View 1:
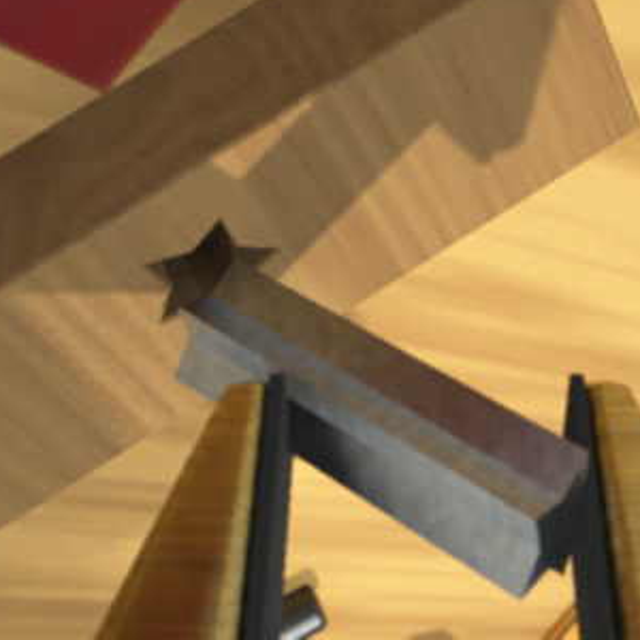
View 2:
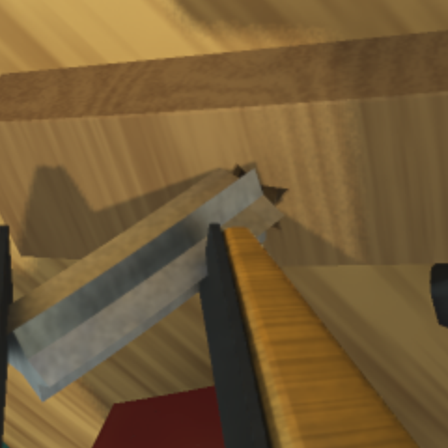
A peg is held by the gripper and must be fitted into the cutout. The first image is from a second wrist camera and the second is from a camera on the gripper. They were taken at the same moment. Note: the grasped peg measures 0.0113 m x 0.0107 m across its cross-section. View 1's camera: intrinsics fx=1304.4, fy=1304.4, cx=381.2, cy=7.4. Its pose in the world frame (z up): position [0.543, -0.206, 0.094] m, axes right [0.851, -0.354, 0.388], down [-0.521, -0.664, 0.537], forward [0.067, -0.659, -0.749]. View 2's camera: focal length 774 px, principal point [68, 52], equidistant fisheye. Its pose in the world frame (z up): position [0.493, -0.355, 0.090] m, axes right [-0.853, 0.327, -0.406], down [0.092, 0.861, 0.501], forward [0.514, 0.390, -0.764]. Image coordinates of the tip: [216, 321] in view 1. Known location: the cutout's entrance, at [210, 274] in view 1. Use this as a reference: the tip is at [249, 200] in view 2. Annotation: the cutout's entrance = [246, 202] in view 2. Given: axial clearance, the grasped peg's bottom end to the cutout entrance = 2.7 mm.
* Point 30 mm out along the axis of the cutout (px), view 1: [333, 567]
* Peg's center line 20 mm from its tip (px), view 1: [395, 427]
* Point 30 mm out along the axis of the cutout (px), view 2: [175, 383]
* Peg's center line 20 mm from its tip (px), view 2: [130, 286]
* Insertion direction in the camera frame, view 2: [0.41, -0.50, 0.76]
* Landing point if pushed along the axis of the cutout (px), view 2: [254, 187]
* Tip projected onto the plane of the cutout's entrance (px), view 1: [207, 299]

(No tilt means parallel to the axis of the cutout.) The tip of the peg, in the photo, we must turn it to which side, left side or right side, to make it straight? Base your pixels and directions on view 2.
left

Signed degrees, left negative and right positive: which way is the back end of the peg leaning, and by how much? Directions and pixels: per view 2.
-28°

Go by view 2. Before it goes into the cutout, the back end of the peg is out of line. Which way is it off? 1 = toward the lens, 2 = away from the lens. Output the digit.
2

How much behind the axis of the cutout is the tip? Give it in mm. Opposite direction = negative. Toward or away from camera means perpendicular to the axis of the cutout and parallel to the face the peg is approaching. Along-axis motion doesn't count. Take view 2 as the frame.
-3

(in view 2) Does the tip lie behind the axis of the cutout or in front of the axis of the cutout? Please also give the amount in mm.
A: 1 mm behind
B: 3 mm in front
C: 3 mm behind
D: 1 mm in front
B

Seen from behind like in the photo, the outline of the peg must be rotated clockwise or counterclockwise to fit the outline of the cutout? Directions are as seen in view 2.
counterclockwise

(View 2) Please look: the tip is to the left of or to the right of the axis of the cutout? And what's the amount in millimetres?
0 mm

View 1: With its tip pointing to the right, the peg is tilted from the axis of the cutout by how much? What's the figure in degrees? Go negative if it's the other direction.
-29
